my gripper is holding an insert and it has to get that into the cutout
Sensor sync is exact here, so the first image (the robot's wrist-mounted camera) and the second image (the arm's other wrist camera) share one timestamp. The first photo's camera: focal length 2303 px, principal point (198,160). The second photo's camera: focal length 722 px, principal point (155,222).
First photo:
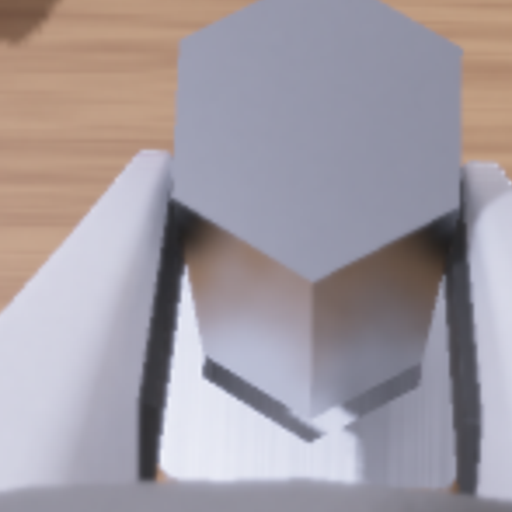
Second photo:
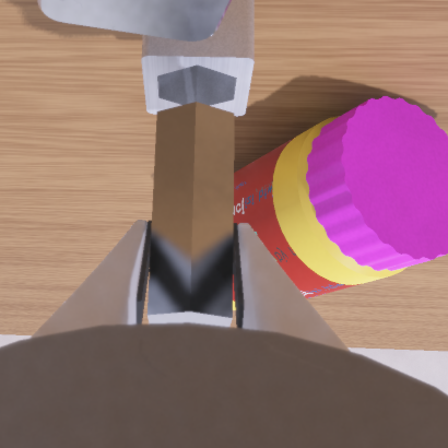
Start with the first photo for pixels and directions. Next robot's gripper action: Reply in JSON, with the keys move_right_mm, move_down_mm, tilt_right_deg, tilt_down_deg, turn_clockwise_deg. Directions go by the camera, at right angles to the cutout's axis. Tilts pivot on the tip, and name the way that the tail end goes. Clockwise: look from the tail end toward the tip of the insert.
{"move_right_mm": 0.0, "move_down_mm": 0.0, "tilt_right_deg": 0, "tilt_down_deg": 0, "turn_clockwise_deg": 0}
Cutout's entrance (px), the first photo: (313,320)
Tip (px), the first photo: (314,296)
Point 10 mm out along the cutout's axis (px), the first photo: (314,285)
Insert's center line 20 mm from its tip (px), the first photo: (315,214)
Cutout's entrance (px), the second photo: (196,88)
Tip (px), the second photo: (195,122)
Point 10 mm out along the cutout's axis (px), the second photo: (195,136)
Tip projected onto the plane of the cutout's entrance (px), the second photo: (196,88)
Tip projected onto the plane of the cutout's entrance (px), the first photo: (313,320)
